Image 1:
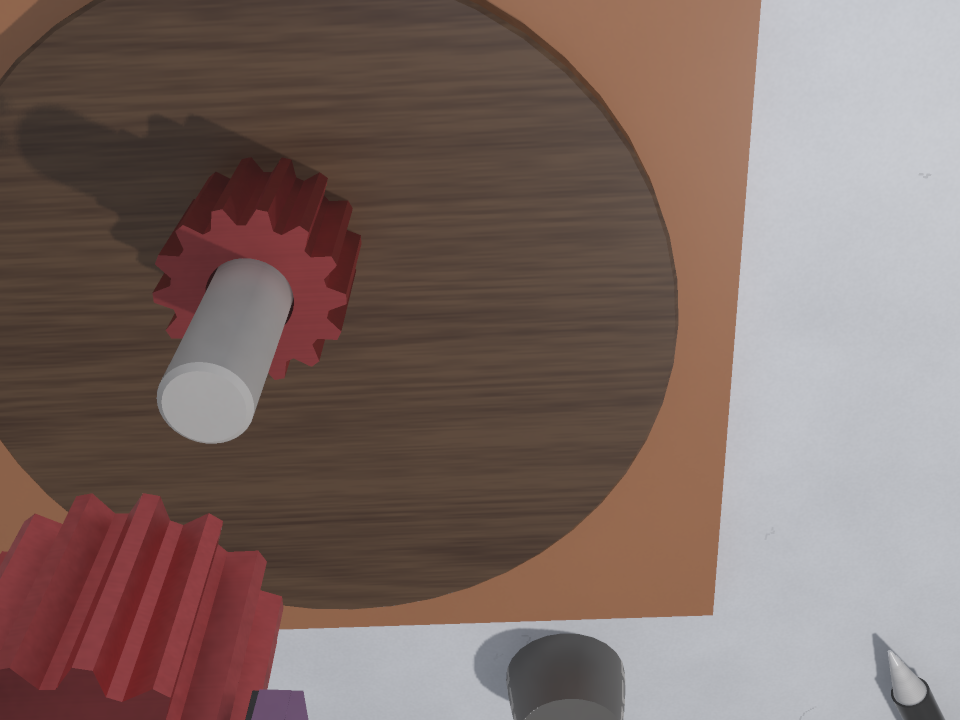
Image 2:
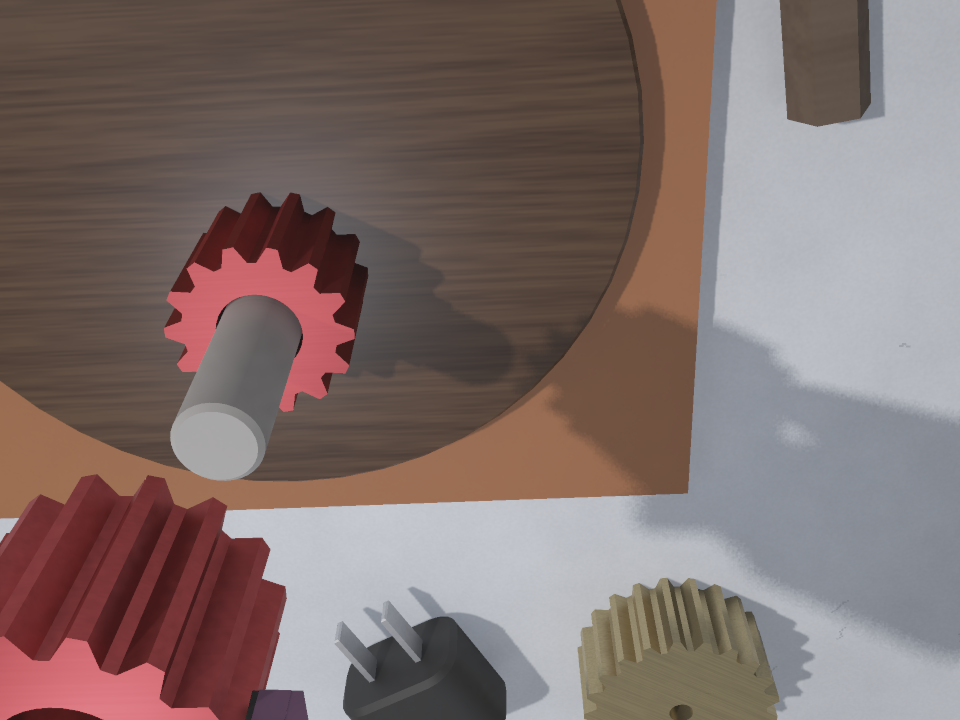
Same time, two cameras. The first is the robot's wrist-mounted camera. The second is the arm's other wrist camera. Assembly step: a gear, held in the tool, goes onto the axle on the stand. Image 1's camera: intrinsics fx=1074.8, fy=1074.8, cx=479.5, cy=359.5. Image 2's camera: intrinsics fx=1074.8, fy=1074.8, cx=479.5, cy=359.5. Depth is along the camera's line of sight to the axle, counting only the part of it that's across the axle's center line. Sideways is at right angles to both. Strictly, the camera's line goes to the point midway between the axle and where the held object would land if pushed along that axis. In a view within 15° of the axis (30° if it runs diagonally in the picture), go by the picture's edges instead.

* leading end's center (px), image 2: (144, 589)
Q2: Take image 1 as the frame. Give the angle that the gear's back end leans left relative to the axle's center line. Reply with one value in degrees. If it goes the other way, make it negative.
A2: -1
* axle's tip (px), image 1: (204, 407)
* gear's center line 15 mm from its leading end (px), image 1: (101, 712)
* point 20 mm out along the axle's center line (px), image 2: (180, 541)
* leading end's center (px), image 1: (141, 602)
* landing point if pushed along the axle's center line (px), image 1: (209, 432)
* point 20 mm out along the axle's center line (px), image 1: (165, 499)
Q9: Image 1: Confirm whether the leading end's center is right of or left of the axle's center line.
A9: right
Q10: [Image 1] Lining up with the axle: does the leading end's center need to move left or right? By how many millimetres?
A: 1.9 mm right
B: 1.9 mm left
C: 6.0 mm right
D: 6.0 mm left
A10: B
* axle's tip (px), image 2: (216, 446)
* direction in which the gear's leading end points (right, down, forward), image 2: [0.02, -0.49, 0.87]
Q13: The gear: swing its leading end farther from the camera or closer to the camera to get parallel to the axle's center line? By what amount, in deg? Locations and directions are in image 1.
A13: farther, 1°
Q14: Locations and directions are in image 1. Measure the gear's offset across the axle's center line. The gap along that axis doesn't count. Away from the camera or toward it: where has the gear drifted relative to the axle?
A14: Away from it
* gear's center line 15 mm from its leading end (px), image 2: (98, 694)
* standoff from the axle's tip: 33.1 mm
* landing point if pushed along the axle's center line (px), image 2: (211, 421)
